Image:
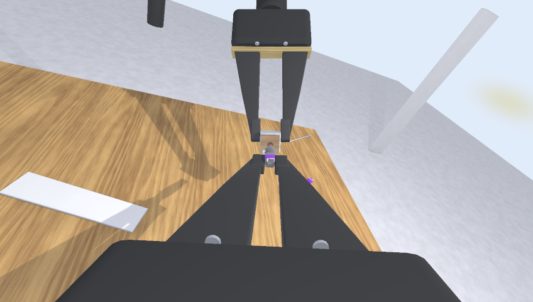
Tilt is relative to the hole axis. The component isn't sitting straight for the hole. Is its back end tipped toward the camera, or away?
Toward

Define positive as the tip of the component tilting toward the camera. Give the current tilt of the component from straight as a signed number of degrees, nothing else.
-4

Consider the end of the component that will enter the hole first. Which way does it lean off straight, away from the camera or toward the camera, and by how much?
Away from the camera, 4°
